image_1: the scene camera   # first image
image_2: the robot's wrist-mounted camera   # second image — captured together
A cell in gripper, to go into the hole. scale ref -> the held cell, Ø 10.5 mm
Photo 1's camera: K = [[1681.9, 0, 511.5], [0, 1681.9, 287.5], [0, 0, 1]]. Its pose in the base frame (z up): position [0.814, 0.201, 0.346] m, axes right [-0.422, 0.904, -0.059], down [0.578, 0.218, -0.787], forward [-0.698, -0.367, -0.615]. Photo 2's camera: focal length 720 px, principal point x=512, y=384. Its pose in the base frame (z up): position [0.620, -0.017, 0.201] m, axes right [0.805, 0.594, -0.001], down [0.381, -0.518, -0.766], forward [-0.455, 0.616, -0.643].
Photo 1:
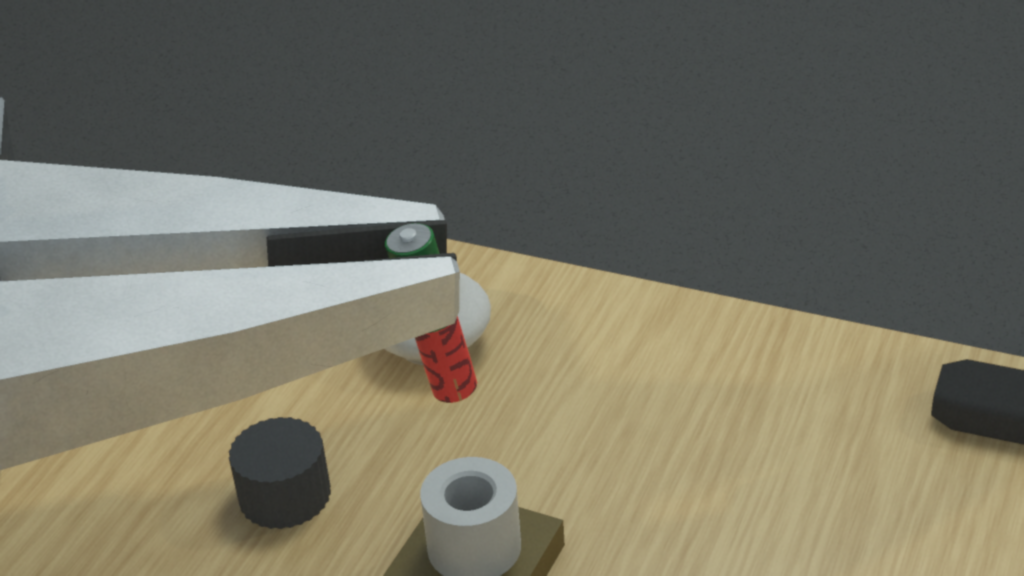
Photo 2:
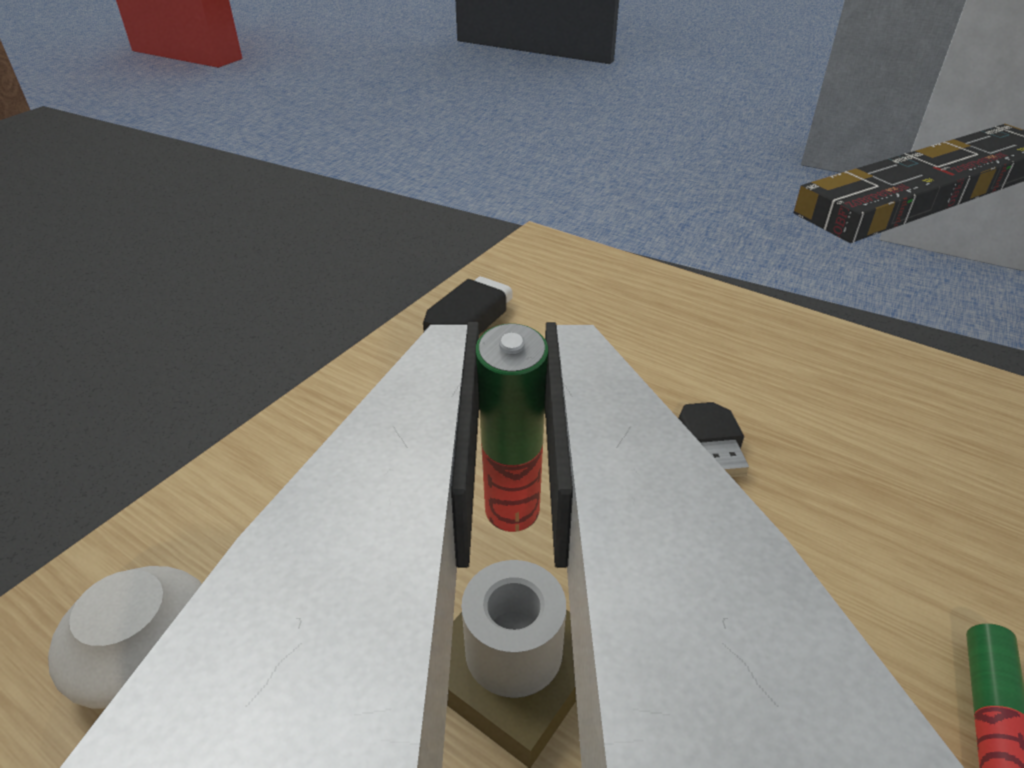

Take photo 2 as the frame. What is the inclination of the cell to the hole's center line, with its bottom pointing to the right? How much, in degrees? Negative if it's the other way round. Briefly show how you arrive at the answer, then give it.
Bottom at x=512, y=508
30 mm back along its center line: x=512, y=408
If it were straight, that would be at x=512, y=389
The difference has a component of 0.2 px to the left
At about 6.18 px/mm, that's 0.2 / 6.18 = 0.0 mm
Its back end leans asin(0.0 / 30) = 0° that way
So: 0
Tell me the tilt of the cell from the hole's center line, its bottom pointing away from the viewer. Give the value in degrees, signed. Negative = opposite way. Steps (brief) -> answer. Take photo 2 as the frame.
Bottom at x=512, y=508
30 mm back along its center line: x=512, y=408
If it were straight, that would be at x=512, y=389
The difference has a component of 17.7 px toward the viewer
At about 4.07 px/mm, that's 17.7 / 4.07 = 4.3 mm
Its back end leans asin(4.3 / 30) = 8° that way, so its bottom points away from the viewer
So: 8
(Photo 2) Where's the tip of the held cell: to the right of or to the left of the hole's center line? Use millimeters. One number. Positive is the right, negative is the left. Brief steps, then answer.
Bottom at x=512, y=508, hole at x=513, y=603
Gap along the axis ≈ 32.5 mm
Pushed straight in, it lands at x=512, y=605
Its miss has a component of 1.5 px to the left
Scale that way ≈ 4.55 px/mm
Offset = 1.5 / 4.55 = 0.3 mm
So: -0.3
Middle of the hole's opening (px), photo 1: x=468, y=490
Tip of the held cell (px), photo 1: x=455, y=387
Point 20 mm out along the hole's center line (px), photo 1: x=461, y=428
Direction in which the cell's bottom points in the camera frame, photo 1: [0.20, 0.75, 0.62]
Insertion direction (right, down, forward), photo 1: [0.06, 0.79, 0.61]
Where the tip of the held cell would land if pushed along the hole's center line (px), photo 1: x=466, y=490
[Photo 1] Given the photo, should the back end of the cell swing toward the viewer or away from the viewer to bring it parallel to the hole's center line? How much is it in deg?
Away, 1 degree
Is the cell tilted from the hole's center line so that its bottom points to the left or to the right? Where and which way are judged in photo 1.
Right
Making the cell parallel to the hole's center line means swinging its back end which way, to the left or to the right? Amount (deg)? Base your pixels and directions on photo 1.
Right, 8 degrees
